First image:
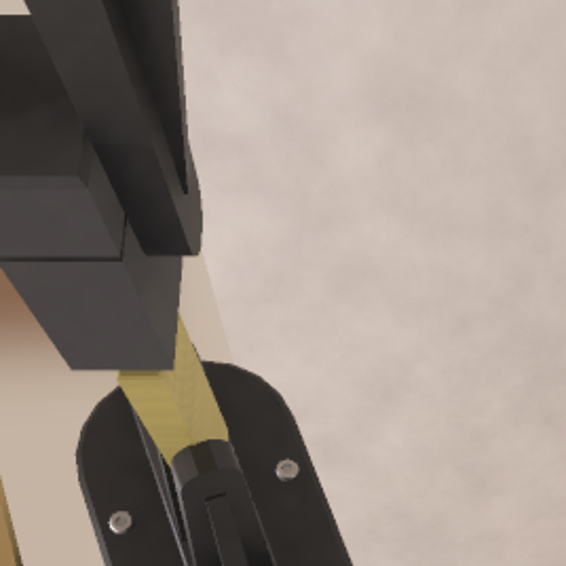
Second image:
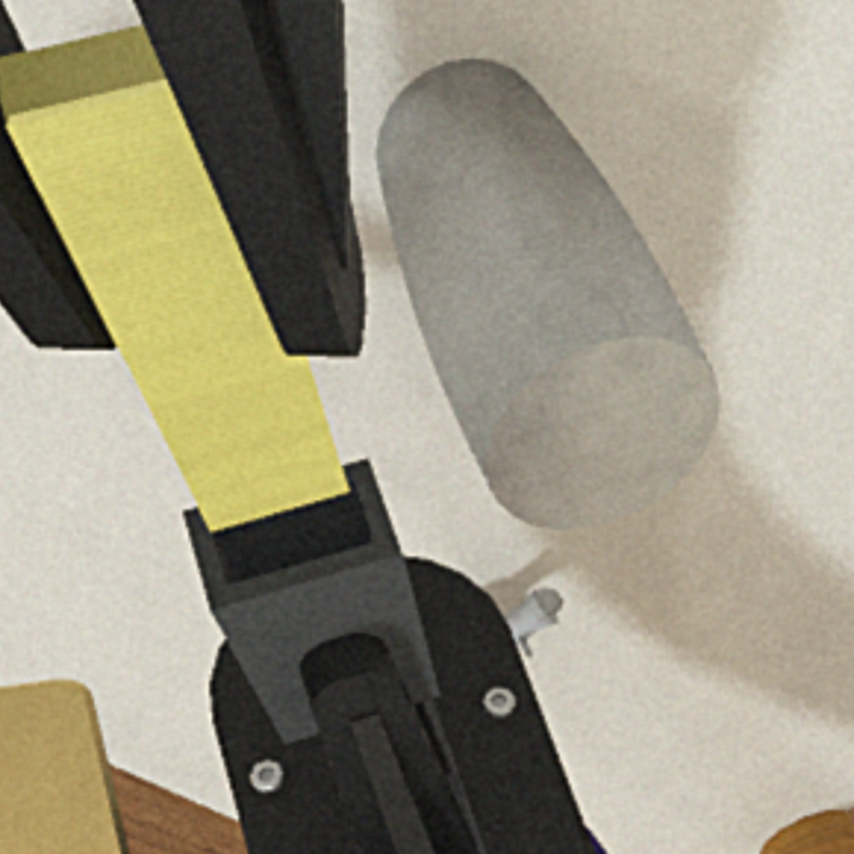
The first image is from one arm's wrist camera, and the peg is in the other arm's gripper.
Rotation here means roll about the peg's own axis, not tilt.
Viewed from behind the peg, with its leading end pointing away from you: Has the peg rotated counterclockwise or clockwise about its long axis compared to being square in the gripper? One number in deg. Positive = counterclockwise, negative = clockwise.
21.5
